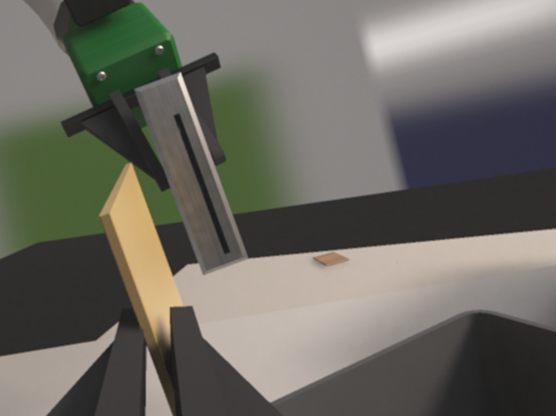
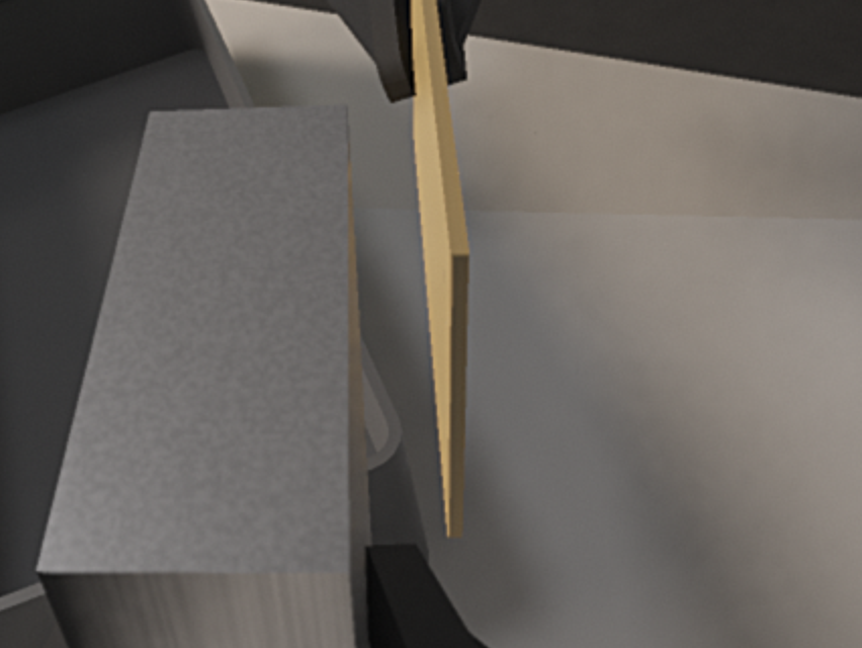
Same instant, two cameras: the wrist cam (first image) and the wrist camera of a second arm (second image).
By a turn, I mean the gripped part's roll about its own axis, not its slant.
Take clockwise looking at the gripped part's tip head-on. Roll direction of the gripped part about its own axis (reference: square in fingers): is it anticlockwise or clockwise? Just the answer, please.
Clockwise

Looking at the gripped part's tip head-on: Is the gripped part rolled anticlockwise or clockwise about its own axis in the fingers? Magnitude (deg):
Clockwise, 18°

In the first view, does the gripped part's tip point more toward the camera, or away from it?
Away

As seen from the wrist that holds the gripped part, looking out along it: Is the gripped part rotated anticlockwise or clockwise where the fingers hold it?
Anticlockwise
